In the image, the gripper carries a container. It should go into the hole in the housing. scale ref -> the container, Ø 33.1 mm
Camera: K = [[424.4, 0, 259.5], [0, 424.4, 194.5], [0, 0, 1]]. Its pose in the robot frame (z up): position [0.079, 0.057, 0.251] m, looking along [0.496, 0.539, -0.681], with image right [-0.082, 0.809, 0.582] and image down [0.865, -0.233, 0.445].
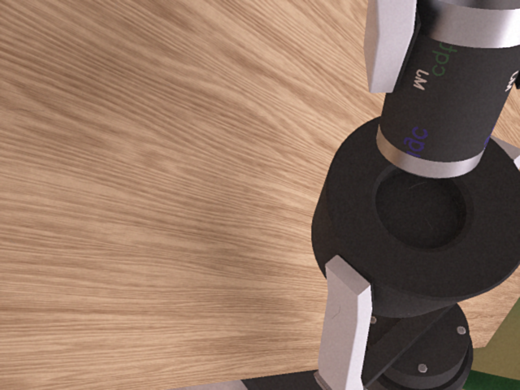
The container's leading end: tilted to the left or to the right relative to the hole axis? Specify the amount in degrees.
Right, 1°

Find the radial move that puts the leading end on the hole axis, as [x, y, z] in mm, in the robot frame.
[4.3, 3.0, 10.1]

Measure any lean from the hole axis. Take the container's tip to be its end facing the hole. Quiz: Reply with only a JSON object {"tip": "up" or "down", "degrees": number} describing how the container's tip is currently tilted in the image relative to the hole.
{"tip": "down", "degrees": 23}

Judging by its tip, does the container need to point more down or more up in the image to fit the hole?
up

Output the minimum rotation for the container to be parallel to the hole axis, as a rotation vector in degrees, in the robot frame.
[-3, 19, 13]

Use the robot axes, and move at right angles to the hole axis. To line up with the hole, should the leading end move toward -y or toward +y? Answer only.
+y

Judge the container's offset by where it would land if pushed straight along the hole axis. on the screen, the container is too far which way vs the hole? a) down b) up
b

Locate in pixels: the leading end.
[425, 149]

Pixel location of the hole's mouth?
[422, 203]

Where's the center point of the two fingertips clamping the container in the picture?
[449, 66]

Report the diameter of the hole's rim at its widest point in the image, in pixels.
95 px

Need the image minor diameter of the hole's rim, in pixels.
81 px

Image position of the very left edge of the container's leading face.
[382, 149]

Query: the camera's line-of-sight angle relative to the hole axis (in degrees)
29°

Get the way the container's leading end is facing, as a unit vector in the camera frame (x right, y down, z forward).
[0.02, 0.72, 0.70]

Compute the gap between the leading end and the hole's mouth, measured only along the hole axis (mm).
29.0 mm

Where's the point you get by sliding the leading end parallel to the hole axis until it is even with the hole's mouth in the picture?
[399, 184]

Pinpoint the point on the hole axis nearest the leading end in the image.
[453, 171]
